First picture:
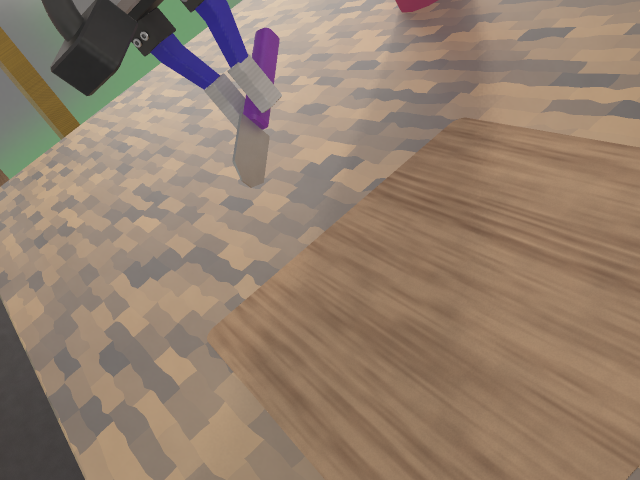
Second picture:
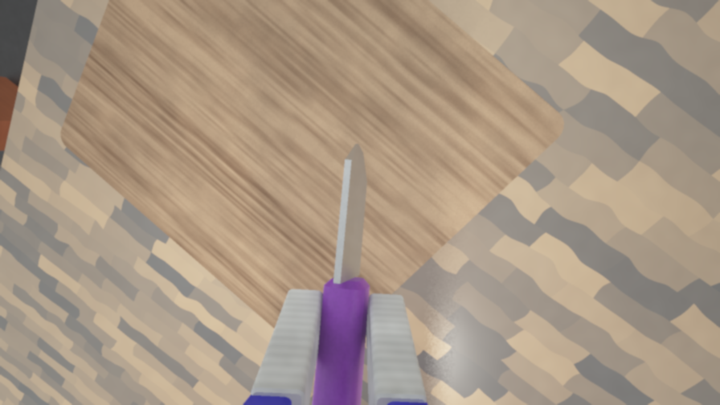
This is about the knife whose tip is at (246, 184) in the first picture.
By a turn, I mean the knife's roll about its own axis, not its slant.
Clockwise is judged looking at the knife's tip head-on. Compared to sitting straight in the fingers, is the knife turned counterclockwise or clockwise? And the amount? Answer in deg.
clockwise, 13°
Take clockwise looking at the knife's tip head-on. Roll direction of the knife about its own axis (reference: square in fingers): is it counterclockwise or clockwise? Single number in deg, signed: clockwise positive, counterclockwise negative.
13
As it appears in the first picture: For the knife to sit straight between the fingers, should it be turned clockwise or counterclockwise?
counterclockwise
